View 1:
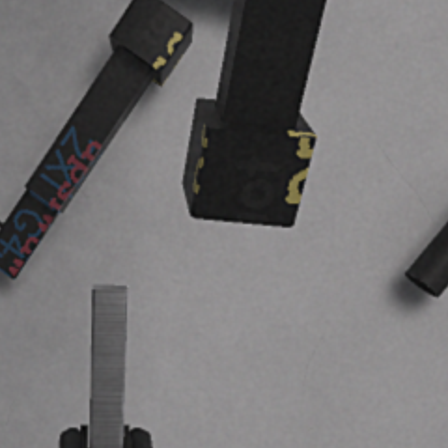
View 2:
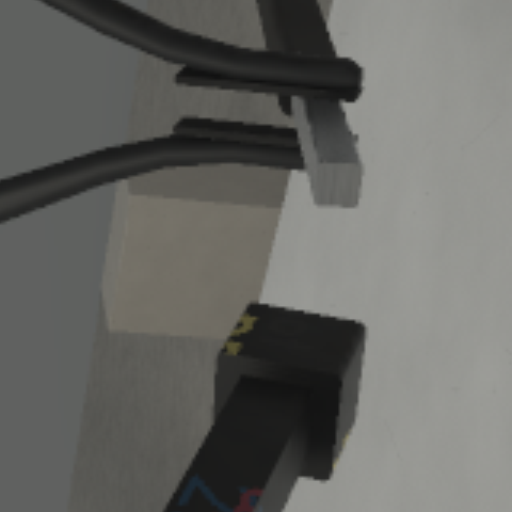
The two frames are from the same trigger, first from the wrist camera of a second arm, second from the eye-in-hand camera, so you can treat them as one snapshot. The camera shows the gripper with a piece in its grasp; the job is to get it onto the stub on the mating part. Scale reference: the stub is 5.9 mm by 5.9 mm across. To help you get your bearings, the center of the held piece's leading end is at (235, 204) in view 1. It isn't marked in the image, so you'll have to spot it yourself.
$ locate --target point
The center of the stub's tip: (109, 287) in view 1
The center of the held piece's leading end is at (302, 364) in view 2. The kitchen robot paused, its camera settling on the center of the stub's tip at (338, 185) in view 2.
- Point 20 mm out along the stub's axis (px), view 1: (112, 161)
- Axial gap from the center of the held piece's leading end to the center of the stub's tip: 13.7 mm
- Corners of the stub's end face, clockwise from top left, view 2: (319, 162), (364, 164), (357, 208), (313, 205)
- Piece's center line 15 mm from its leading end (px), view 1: (256, 106)
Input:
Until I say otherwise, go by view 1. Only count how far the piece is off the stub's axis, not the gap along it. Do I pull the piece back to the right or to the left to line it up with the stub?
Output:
left
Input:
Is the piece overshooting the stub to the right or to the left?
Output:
right
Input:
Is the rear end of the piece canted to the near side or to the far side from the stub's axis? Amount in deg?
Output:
Near side, 18.6°
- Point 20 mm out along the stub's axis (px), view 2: (355, 244)
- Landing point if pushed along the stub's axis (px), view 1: (229, 292)
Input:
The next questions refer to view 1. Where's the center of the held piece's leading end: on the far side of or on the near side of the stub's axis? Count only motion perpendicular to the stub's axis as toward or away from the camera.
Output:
Near side
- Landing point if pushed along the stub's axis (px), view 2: (294, 319)
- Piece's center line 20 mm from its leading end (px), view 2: (259, 446)
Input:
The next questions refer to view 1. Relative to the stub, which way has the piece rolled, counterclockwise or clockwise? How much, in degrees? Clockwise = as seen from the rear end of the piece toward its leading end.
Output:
Counterclockwise, 1.5°
